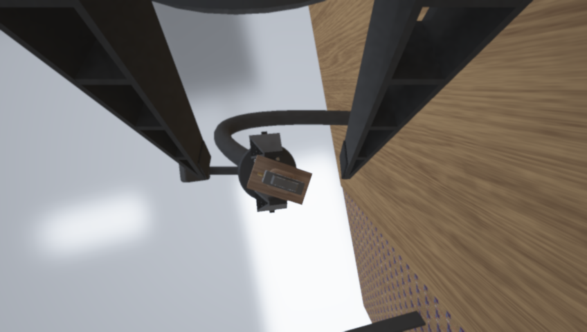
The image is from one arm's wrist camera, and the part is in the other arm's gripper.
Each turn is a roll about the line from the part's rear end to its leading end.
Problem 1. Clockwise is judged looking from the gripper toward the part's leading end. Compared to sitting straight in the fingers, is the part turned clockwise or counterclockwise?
Counterclockwise
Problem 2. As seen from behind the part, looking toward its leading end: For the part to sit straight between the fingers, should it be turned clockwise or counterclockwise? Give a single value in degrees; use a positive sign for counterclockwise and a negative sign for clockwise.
-24
